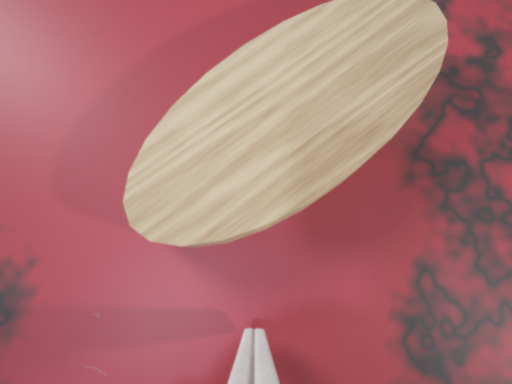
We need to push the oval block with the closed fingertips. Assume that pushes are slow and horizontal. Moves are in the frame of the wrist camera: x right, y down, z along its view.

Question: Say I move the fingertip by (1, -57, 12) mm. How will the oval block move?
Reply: It slides, and turns clockwise by about 10° (seen from above).
